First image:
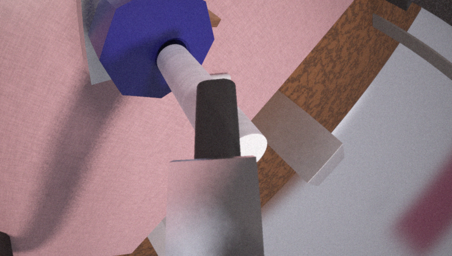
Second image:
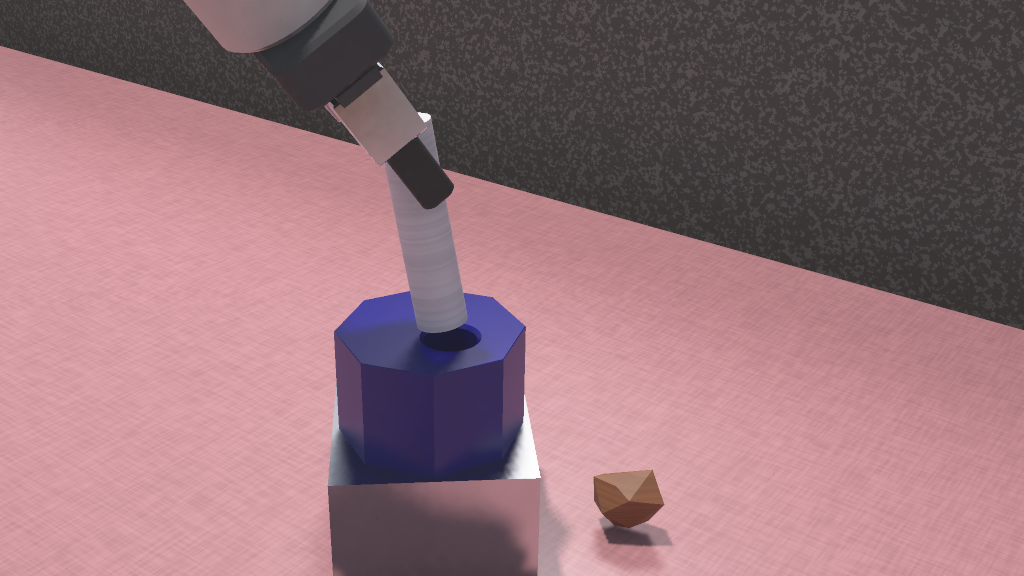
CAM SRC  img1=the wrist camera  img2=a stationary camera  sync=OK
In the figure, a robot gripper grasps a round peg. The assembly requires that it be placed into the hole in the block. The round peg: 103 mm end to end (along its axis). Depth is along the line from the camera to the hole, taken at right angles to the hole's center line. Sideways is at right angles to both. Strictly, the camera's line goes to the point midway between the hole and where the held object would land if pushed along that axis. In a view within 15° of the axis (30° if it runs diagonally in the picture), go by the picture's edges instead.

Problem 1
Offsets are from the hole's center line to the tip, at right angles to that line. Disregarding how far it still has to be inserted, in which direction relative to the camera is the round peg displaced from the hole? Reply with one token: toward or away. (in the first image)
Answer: toward
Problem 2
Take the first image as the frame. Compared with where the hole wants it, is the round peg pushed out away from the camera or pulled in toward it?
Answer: Pulled in
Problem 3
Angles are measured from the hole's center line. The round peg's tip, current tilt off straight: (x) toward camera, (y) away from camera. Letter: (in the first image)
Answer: y
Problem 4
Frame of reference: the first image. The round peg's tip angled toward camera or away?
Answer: away
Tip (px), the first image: [173, 59]
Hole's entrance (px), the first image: [173, 56]
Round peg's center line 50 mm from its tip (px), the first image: [197, 93]
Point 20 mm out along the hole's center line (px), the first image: [185, 67]
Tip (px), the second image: [442, 321]
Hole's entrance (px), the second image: [450, 336]
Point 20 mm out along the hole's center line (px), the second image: [450, 300]
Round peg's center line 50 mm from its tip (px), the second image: [424, 227]
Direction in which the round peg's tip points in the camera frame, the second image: [0.15, 0.90, 0.40]
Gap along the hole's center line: 8 mm
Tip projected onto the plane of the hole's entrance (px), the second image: [442, 335]
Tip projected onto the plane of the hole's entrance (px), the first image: [168, 55]
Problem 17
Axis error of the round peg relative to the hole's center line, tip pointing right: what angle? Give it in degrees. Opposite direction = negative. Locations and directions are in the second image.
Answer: 9
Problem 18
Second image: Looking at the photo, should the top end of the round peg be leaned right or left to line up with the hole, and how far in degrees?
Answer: Right, 9°
